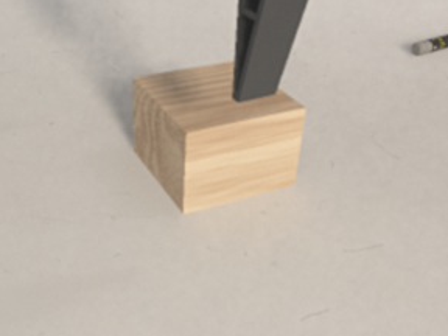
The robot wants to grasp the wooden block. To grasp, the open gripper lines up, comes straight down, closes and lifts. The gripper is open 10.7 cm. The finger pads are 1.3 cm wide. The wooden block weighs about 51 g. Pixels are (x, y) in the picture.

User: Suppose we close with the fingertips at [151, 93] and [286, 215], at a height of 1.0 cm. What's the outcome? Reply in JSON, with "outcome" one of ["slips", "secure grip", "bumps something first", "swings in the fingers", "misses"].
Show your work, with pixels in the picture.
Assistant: Way in: clear.
The fingers overlap it by 2.5 cm from their tips.
Width at the pads: 4.9 cm
Once gripped, the pads press on it head-on.
Weight: about 51 g
Center of mass: [213, 130], 0.1 cm horizontally from the middle of where it's gripped
The pads can hold that.
Answer: {"outcome": "secure grip"}
